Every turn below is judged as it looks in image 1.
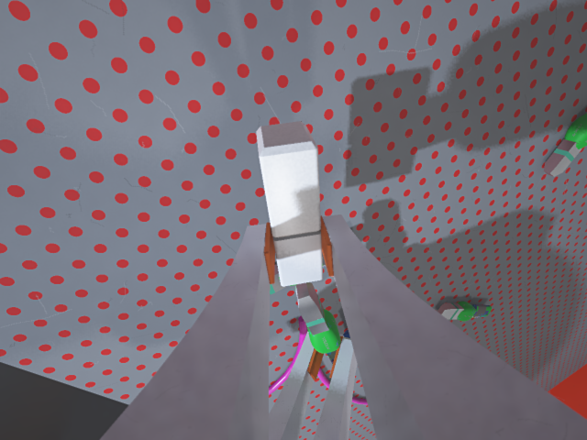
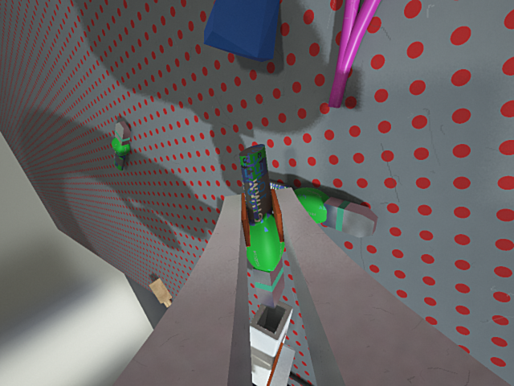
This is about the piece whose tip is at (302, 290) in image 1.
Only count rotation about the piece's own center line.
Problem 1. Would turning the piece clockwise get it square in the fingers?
yes

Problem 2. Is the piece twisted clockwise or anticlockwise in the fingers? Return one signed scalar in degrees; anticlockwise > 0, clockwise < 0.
30
